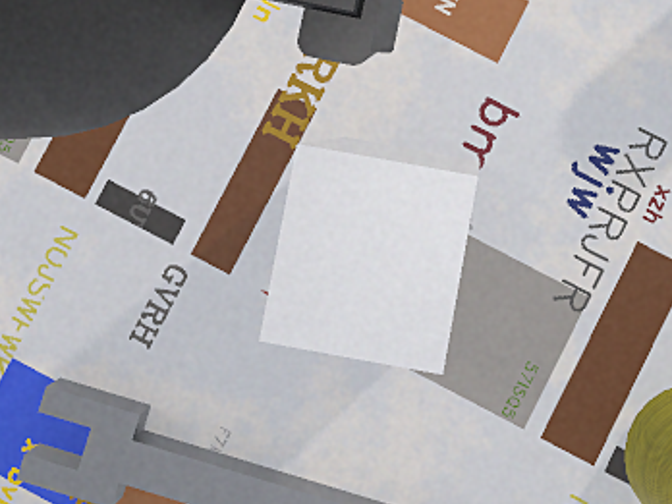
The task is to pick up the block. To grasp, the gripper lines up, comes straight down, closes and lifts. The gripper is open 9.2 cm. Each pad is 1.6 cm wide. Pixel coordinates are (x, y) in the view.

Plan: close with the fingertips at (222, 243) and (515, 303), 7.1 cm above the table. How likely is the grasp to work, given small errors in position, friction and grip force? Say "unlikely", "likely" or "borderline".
likely
